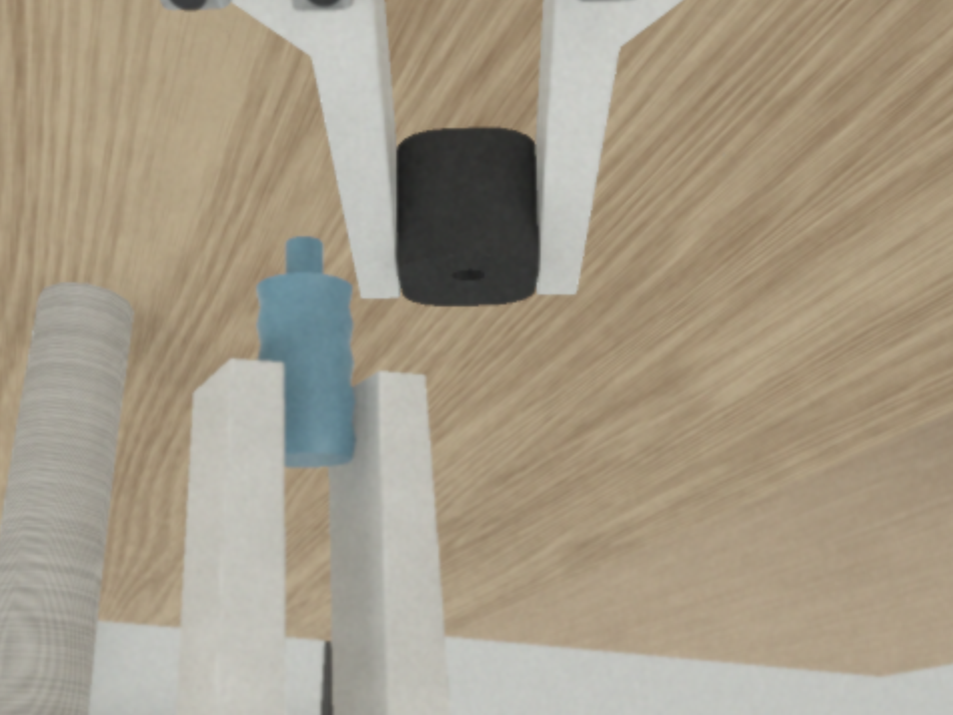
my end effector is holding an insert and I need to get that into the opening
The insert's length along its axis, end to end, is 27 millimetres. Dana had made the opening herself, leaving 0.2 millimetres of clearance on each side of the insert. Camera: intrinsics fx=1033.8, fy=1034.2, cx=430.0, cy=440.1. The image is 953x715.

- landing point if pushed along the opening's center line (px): (304, 218)
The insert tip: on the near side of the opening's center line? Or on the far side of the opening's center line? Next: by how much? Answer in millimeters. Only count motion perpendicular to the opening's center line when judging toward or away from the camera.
near side, 23.0 mm
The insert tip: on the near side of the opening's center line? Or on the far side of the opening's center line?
near side
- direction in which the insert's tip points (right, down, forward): [-0.03, -0.98, 0.18]
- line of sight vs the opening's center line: 72°
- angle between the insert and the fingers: 0°
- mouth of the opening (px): (468, 275)
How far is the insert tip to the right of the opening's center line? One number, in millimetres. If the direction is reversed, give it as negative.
-22.2
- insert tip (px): (304, 242)
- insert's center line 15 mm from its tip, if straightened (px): (303, 361)
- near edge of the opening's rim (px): (470, 269)
